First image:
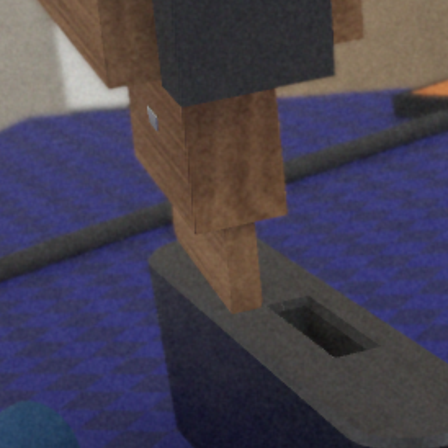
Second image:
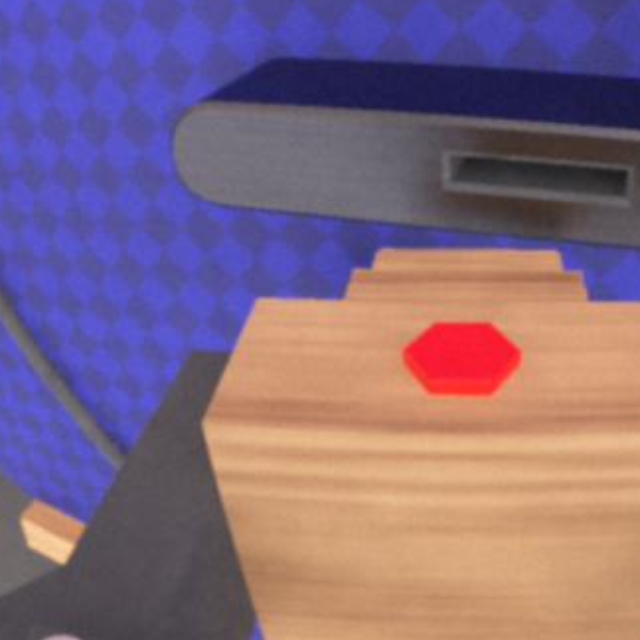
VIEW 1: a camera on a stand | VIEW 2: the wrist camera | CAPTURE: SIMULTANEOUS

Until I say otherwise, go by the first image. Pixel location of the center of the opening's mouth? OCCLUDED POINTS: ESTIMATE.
(320, 325)
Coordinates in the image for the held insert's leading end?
(217, 272)
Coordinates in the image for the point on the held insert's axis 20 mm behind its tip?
(202, 138)
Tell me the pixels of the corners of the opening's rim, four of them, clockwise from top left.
(274, 305), (304, 298), (371, 346), (338, 354)
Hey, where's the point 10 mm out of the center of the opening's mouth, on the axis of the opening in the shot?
(308, 253)
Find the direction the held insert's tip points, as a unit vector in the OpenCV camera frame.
[0.13, 0.93, 0.34]
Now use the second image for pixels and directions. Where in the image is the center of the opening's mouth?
(536, 178)
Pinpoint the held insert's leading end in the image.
(468, 262)
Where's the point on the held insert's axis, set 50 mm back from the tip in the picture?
(461, 522)
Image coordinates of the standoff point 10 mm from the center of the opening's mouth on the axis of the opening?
(526, 207)
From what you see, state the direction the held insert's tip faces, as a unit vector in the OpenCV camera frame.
[0.00, -0.41, 0.91]
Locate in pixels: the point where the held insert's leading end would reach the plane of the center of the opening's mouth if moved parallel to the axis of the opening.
(479, 237)
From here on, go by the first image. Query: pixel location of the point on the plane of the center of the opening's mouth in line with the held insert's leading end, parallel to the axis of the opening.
(226, 327)
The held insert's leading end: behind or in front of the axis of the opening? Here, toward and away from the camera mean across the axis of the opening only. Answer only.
behind
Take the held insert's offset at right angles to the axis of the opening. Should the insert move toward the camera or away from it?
toward
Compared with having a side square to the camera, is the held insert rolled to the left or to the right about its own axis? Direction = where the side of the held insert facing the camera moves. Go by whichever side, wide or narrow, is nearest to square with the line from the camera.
right
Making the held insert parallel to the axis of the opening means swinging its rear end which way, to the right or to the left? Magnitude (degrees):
left, 3°
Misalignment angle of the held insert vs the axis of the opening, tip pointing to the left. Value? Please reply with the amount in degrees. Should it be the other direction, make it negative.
3
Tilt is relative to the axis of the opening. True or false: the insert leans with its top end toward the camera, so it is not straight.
True
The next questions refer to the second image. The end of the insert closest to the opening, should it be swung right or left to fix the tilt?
It should be swung right.
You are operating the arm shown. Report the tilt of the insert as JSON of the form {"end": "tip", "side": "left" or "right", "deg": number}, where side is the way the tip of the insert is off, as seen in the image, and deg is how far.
{"end": "tip", "side": "left", "deg": 11}
